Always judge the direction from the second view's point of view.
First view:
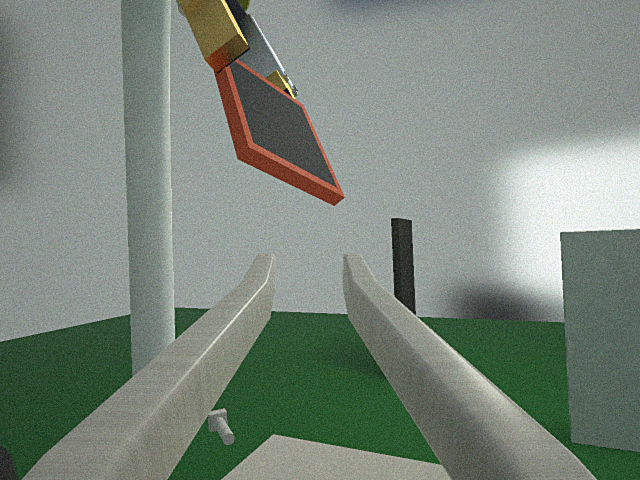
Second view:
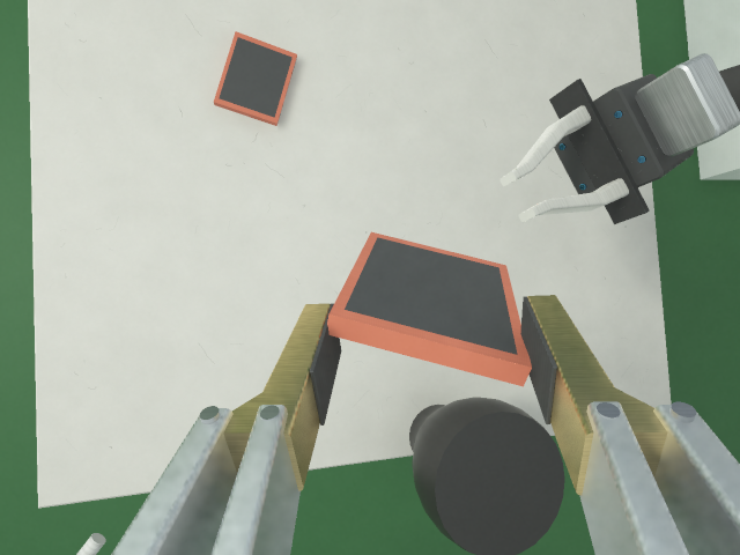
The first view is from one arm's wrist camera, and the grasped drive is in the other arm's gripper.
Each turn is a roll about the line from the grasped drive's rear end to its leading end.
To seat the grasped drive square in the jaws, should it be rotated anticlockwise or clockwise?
anticlockwise

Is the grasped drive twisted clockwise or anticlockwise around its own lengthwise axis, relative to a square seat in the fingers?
clockwise
